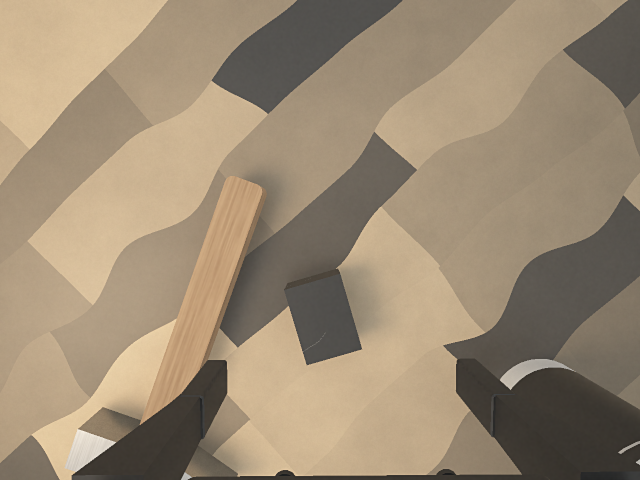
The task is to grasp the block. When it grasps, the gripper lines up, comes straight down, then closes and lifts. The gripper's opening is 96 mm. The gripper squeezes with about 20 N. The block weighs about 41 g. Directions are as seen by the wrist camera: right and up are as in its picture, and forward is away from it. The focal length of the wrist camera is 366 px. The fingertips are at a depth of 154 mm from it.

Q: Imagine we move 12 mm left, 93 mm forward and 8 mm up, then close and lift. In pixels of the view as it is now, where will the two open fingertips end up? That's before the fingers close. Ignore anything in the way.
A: [244, 313] and [386, 312]

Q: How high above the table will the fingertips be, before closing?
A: 8 mm

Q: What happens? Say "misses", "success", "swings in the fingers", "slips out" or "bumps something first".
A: success
